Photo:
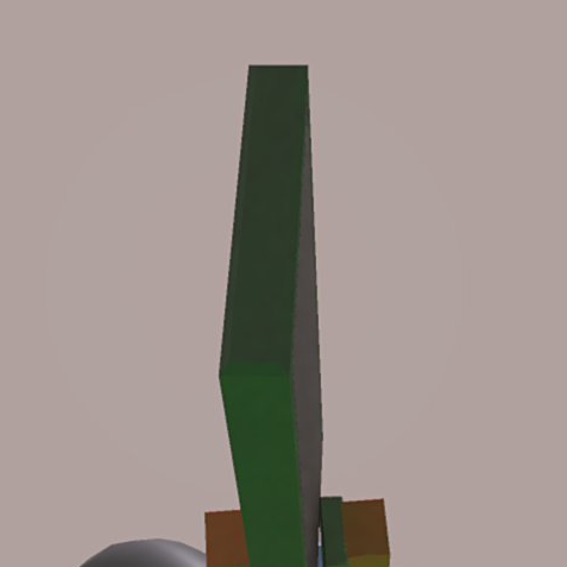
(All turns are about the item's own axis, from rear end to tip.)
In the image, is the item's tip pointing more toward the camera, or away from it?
toward
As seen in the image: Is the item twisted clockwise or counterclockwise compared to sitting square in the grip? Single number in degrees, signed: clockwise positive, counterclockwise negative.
+7
